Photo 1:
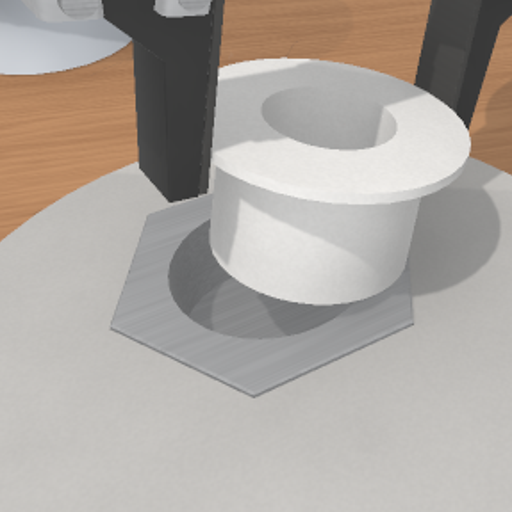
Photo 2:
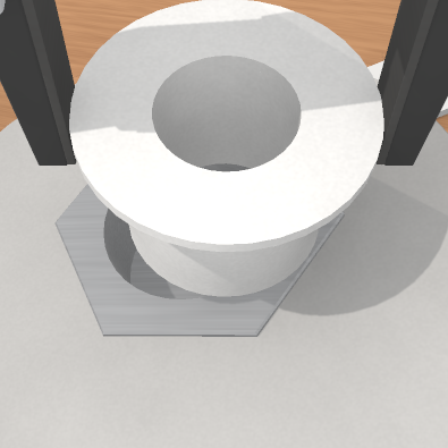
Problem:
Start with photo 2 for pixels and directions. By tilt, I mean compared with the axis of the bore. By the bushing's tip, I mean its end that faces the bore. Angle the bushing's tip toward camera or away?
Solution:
toward

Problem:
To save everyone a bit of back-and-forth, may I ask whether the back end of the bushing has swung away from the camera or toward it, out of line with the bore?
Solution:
Toward

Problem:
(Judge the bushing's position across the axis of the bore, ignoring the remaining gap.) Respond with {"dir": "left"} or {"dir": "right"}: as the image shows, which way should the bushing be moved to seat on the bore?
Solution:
{"dir": "left"}

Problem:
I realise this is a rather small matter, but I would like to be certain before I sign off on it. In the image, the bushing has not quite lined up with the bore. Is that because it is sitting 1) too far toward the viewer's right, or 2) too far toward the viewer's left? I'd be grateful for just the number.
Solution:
1

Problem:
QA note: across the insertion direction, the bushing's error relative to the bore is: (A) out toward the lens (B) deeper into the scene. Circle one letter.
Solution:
A

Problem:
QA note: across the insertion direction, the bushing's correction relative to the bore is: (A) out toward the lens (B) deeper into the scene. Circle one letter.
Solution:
B

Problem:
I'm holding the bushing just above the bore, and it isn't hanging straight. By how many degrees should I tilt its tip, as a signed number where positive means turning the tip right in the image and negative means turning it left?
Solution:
11°

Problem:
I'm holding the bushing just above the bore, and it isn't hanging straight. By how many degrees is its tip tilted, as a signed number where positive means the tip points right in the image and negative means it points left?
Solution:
-11°
